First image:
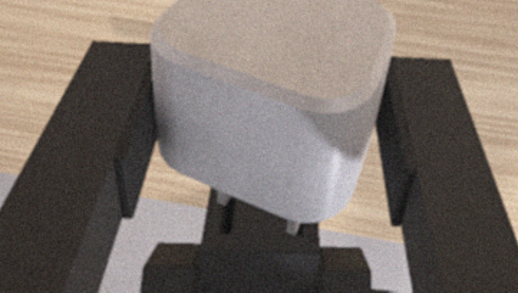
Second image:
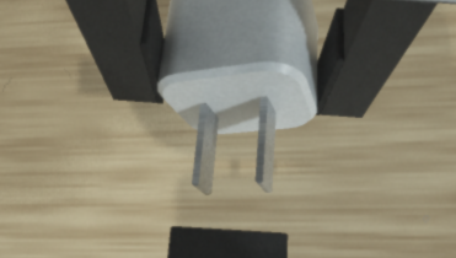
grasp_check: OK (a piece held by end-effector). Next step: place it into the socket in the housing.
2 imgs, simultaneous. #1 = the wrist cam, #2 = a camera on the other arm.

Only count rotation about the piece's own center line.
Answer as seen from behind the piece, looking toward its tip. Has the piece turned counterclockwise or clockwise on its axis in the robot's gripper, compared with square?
Clockwise

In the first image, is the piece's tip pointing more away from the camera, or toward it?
Away
